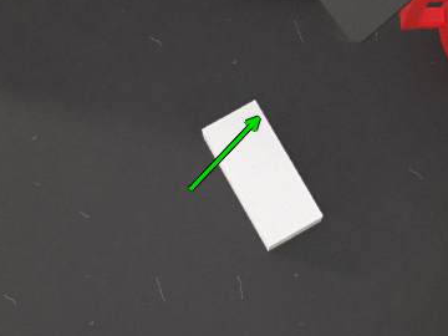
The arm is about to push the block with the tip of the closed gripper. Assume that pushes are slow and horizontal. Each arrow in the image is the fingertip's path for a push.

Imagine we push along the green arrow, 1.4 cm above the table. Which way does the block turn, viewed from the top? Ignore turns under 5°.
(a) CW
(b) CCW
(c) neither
a
